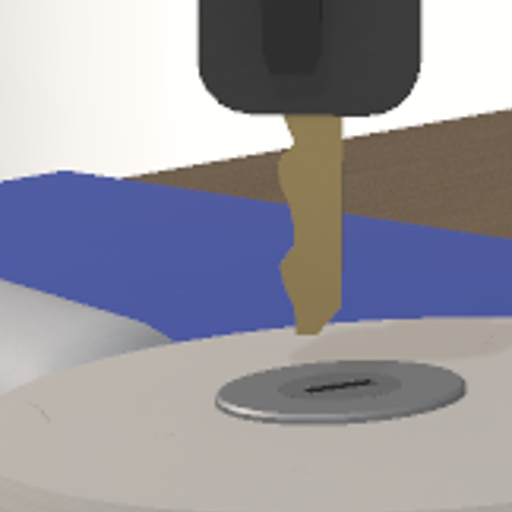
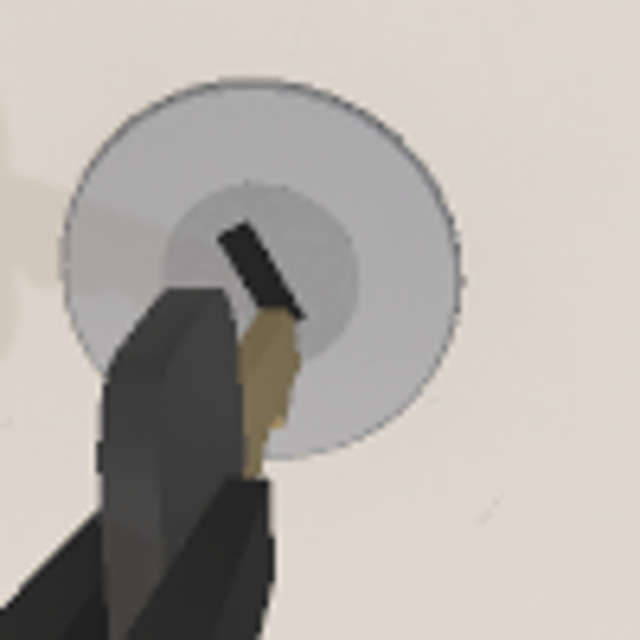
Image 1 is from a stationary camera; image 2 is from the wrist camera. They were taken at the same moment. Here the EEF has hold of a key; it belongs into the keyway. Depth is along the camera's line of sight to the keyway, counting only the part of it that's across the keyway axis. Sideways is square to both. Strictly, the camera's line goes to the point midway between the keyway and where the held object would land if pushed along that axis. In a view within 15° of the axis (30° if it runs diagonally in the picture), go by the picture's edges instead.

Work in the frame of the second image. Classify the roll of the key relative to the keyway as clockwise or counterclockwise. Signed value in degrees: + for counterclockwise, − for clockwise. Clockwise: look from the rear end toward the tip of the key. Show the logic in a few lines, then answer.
Across its tip, its midline runs from (268, 351) to (299, 351)
Matched to the keyway, that would run from (270, 358) to (297, 345)
So it's rolled about 26° clockwise
Answer: -26

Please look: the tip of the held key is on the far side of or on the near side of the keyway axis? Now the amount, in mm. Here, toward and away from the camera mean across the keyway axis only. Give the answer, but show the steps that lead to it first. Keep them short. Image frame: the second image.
The second image: tip at (284, 351), keyway at (261, 277)
The first image: tip at (307, 333), keyway at (340, 386)
Let g be the gap along the axis, d the offset away from the second image's camera, and s the offset to the right in the second image
s ≈ 2.9 mm
In the second image it looks 4.1 mm out along the axis: 0.34 g + 0.94 d - 0.02 s = 4.1
In the first image it looks 5.8 mm out along the axis: 0.98 g + 0.09 d - 0.19 s = 5.8
Solving: g = 6.3 mm, d = 2.2 mm
Answer: far side, 2.2 mm

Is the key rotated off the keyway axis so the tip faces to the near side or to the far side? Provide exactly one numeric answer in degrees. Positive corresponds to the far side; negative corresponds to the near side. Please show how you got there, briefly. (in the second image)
Tip at (284, 351)
30 mm back along its center line: (199, 499)
If it were straight, that would be at (227, 532)
The difference has a component of 22.0 px to the near side
At about 16.26 px/mm, that's 22.0 / 16.26 = 1.4 mm
Its rear end leans asin(1.4 / 30) = 3° that way, so its tip points to the far side
Answer: 3

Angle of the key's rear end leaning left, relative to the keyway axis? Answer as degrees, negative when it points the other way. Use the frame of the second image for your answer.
4

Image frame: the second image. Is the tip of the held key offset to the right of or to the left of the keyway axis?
right
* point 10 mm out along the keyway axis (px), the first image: (334, 294)
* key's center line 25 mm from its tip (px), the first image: (309, 98)
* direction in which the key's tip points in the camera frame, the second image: [0.00, -0.33, 0.94]
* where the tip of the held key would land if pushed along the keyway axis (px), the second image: (293, 320)
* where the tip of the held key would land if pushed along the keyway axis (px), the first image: (310, 391)

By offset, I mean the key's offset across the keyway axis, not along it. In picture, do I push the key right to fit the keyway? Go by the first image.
Yes

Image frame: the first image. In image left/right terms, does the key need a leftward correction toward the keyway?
No
